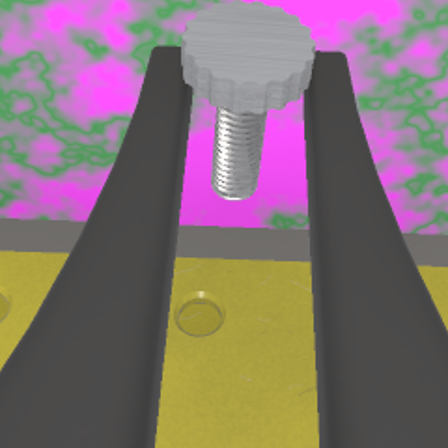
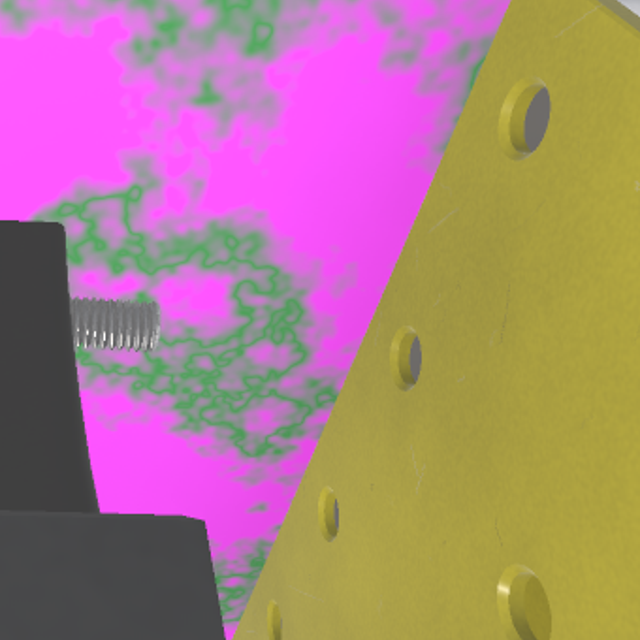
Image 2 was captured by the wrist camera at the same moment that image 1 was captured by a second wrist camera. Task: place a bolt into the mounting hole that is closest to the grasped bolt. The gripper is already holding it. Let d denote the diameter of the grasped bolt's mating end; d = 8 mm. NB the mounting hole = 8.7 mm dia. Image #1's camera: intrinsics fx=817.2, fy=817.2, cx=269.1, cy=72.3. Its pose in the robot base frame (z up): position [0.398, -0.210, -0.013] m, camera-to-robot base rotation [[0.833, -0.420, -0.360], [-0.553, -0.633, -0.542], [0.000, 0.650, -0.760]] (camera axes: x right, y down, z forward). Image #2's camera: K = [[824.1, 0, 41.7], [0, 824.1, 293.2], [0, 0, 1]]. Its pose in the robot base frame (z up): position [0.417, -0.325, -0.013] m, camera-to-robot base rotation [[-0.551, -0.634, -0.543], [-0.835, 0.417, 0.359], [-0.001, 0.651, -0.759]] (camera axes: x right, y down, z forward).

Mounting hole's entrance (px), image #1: (199, 313)
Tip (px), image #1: (234, 184)
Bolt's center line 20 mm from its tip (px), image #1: (243, 95)
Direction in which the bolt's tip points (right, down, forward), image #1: [-0.10, 0.76, 0.65]
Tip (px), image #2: (155, 327)
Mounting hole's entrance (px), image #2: (405, 358)
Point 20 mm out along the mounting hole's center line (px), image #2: (281, 352)
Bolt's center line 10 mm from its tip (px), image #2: (90, 322)
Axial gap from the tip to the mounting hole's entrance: 41.1 mm
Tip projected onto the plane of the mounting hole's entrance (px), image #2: (421, 339)
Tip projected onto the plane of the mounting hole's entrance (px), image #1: (227, 322)

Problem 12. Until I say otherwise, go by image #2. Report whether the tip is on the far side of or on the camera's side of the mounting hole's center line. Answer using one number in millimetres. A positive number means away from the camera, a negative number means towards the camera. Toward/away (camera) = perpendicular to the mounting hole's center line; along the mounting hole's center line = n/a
-5.2

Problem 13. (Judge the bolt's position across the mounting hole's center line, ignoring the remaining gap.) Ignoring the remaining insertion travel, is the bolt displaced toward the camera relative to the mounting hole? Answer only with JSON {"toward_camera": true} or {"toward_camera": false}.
{"toward_camera": true}
